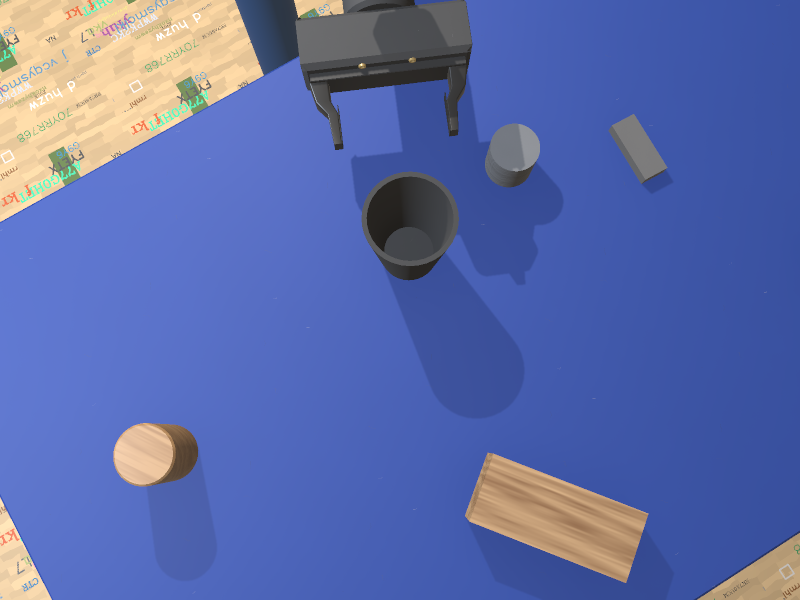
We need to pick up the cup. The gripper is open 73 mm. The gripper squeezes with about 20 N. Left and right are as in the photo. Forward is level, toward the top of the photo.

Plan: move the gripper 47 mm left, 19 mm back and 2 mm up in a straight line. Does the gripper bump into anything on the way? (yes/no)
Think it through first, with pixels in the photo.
Path of the gripper's tip: [396, 139] to [327, 166]
Height above the table: 97 mm to 99 mm
Nothing is in the way.
Answer: no
